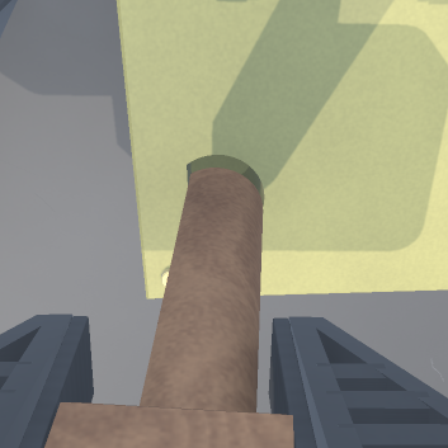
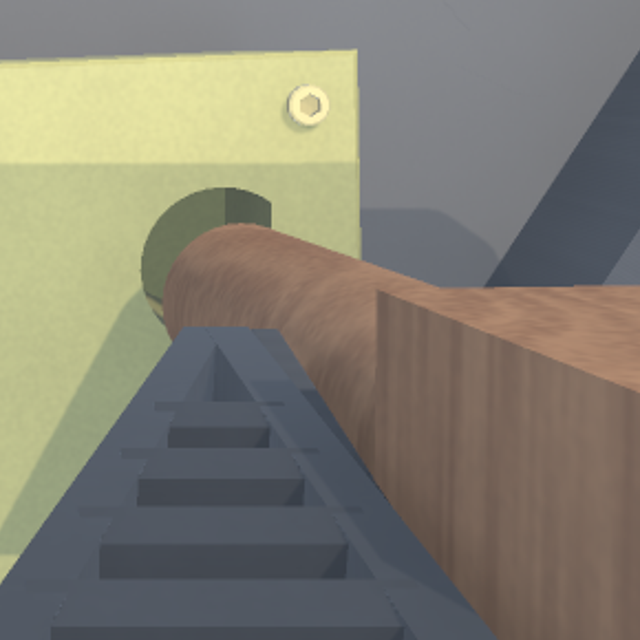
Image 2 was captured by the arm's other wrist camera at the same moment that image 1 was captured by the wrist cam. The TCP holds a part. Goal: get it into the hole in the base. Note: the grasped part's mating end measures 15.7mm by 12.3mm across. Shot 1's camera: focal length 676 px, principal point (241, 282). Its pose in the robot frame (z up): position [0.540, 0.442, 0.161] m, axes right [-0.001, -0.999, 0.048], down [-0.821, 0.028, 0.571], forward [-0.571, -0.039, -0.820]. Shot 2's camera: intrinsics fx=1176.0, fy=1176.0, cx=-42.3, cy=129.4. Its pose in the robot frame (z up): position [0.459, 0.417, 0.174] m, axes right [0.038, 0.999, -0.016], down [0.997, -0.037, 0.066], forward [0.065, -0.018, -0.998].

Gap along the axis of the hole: 6.8 mm
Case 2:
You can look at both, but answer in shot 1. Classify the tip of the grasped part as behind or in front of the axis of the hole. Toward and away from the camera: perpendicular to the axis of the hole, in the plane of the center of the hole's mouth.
In front
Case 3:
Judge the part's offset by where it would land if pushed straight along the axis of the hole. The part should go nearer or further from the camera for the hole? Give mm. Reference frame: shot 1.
Further, 2.0 mm.
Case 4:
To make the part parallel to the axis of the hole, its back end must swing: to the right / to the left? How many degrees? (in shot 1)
5 deg right
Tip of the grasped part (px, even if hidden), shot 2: (237, 301)
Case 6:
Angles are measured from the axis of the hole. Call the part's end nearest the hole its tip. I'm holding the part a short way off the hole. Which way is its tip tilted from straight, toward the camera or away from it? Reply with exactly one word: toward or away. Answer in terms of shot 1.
toward
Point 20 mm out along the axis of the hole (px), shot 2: (269, 310)
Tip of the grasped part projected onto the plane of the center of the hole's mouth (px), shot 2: (223, 287)
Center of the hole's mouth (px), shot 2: (222, 268)
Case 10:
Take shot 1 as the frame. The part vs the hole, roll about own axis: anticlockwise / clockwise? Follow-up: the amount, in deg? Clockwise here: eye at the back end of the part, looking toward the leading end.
2 deg clockwise
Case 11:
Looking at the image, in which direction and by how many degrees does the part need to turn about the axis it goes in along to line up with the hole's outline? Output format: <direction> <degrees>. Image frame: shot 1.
counterclockwise 2
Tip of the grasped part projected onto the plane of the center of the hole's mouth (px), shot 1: (216, 188)
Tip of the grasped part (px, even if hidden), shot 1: (217, 206)
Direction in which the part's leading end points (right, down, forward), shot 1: [0.04, -0.59, 0.80]
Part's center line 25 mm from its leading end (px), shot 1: (204, 295)
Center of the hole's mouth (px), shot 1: (217, 198)
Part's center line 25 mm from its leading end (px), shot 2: (337, 358)
